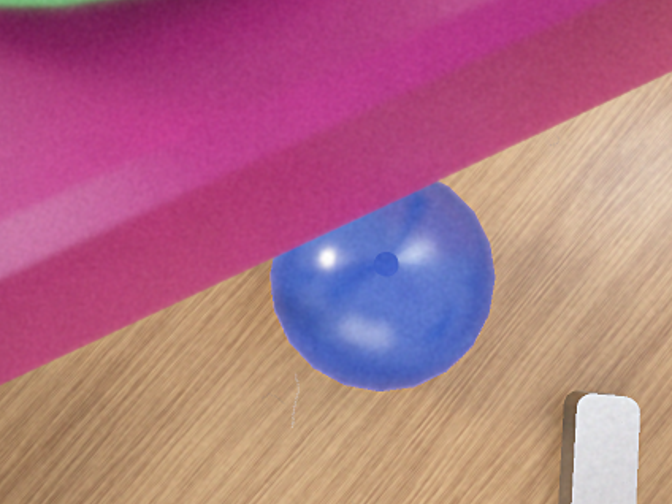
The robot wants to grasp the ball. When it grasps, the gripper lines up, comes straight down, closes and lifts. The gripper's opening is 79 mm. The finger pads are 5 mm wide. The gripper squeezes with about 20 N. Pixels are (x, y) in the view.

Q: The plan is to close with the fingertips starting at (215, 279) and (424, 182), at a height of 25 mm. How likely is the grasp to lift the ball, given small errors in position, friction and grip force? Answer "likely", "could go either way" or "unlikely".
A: unlikely
